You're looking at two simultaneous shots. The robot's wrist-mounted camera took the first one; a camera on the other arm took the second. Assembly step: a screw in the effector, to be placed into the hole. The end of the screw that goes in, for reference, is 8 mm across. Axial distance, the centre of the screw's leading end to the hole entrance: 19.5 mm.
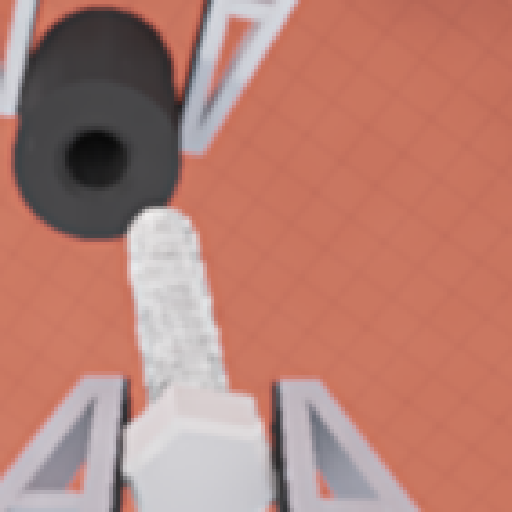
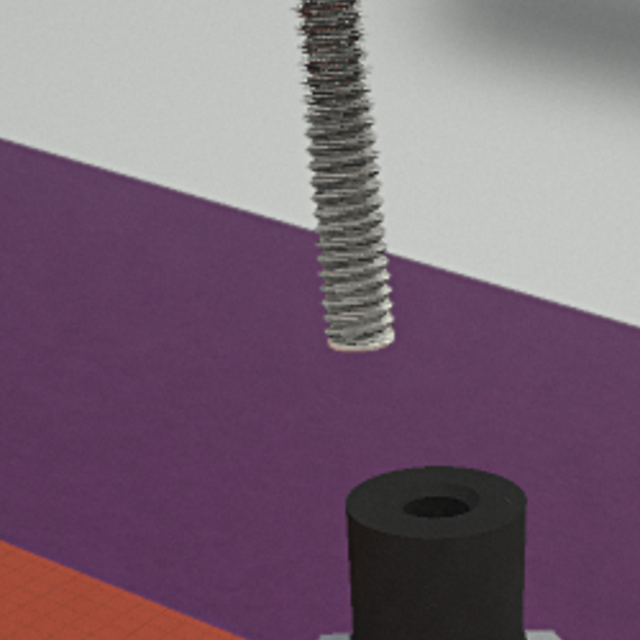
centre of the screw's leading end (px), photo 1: (161, 237)
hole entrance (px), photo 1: (96, 163)
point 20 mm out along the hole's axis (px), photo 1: (92, 224)
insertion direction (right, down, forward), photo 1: [-0.01, -0.47, 0.88]
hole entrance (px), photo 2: (435, 499)
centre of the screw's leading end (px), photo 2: (361, 342)
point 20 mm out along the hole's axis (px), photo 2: (433, 337)
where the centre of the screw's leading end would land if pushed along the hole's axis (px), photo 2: (368, 500)
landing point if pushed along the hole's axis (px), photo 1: (159, 177)
